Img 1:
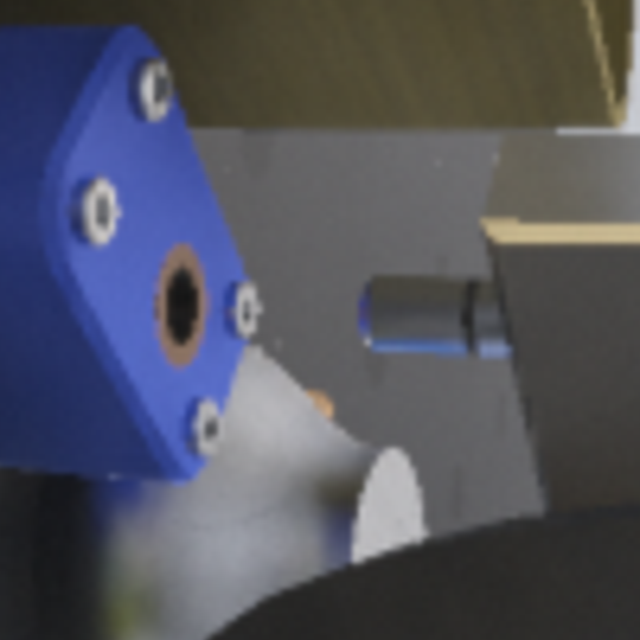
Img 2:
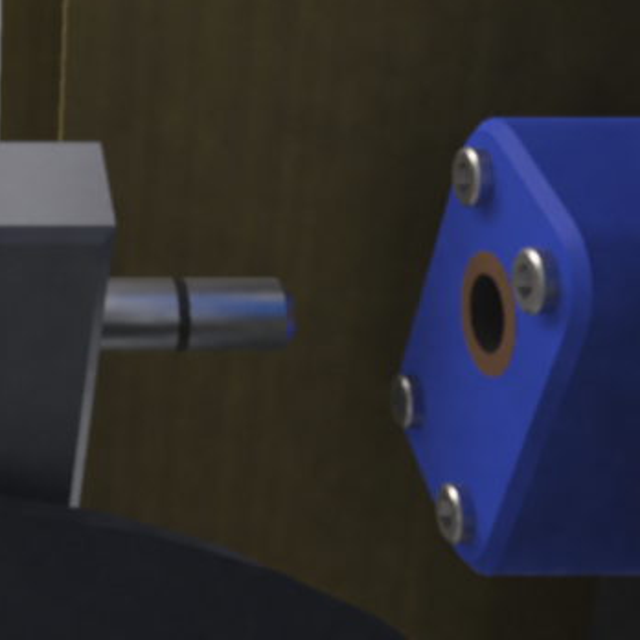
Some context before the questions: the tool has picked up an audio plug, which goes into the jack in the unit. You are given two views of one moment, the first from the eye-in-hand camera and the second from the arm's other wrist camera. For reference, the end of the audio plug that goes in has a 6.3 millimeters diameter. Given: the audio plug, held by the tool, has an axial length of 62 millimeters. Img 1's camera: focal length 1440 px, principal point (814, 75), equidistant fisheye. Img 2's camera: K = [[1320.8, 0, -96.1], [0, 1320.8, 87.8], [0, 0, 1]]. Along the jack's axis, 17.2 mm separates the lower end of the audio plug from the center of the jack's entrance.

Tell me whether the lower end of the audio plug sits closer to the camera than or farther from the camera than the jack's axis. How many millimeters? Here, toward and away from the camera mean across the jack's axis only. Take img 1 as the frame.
0.1 mm closer
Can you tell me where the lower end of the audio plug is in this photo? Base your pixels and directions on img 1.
(367, 312)
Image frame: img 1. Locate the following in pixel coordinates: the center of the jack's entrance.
(181, 306)
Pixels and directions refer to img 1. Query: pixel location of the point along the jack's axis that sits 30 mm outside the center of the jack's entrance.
(516, 318)
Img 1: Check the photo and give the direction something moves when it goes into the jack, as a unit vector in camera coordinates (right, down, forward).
[-1.00, 0.00, 0.00]
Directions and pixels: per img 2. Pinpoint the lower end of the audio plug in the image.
(287, 314)
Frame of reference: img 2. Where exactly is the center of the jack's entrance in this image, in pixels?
(487, 313)
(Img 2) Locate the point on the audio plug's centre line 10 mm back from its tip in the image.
(171, 314)
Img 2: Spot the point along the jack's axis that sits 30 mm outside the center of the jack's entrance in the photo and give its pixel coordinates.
(139, 313)
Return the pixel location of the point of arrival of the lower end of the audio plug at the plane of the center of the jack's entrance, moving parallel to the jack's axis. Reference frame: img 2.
(486, 314)
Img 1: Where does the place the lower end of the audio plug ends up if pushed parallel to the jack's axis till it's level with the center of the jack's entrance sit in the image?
(181, 304)
